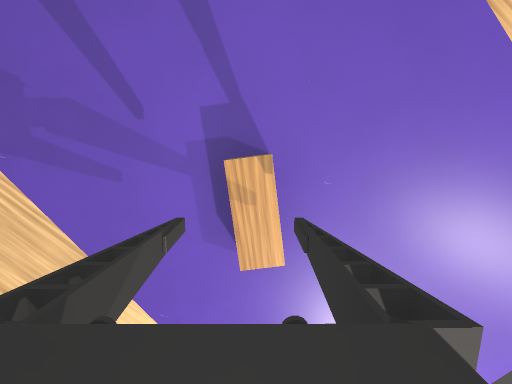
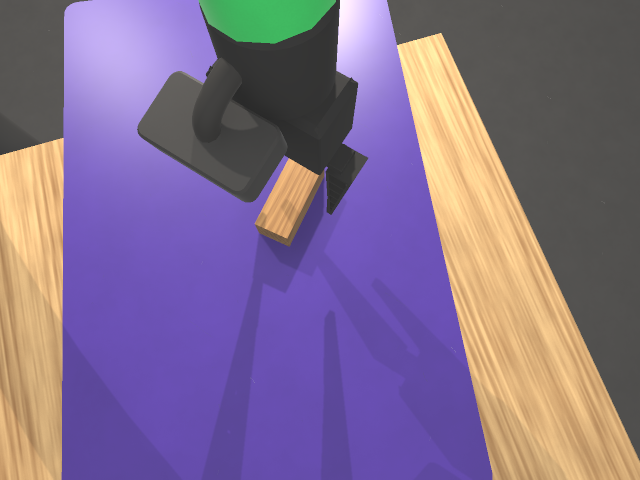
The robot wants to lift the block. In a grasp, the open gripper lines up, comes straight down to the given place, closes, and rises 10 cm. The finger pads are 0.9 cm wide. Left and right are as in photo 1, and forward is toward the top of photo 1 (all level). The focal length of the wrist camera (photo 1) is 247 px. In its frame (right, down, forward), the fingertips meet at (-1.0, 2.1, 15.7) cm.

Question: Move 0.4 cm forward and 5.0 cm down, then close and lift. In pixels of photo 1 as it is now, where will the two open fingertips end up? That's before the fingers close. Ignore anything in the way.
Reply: (201, 202) and (284, 202)

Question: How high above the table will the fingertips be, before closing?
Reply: 0.8 cm

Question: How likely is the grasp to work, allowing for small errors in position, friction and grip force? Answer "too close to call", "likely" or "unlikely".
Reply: likely
